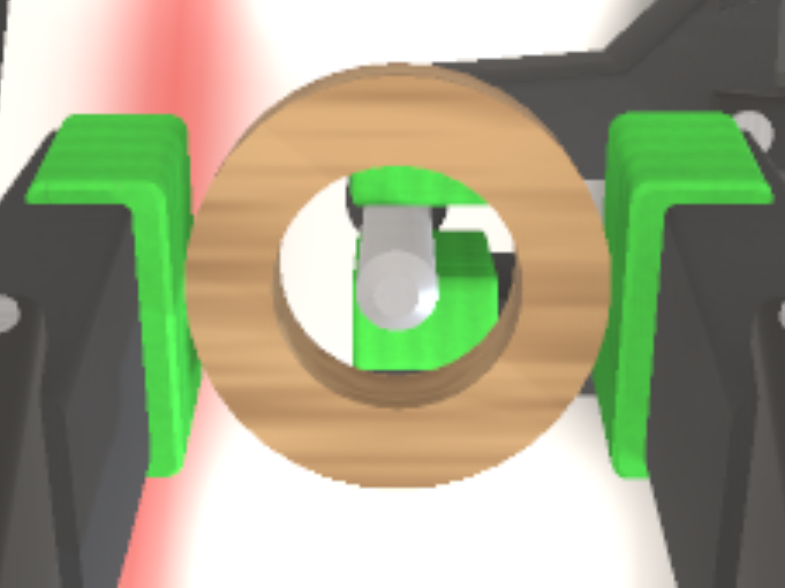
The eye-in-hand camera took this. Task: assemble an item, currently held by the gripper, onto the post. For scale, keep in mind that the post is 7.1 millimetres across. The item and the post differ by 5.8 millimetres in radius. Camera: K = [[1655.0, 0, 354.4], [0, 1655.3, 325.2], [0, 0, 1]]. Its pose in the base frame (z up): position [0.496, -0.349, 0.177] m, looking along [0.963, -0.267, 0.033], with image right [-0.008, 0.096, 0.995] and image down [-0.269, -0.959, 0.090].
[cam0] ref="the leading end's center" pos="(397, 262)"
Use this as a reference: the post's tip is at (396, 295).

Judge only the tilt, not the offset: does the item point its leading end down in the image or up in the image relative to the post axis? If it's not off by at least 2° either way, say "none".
none
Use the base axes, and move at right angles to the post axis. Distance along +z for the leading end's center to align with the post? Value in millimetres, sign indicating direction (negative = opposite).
+0.5
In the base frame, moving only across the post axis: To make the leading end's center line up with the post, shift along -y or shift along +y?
-y
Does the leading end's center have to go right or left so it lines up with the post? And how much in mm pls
0.0 mm
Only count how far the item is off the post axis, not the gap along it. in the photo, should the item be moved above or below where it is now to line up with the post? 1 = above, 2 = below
2
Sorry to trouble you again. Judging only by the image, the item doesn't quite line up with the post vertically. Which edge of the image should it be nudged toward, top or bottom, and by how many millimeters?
Bottom, 4.8 mm
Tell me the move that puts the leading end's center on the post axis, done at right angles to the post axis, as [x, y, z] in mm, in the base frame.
[0.0, -4.8, 0.5]
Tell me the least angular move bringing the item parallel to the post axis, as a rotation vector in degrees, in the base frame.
[0, 0, 0]
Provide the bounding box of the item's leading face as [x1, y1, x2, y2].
[199, 64, 596, 449]
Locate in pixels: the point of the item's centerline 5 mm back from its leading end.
(397, 277)
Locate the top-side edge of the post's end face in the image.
(396, 273)
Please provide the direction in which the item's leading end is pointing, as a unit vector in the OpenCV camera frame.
[0.03, -0.27, 0.96]
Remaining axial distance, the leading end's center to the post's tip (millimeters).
Unclear from nearly end-on: roughly 0 to 15 mm. A side view would settle it.
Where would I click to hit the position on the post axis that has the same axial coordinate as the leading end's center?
(396, 320)
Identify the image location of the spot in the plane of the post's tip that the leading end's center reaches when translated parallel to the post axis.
(397, 240)
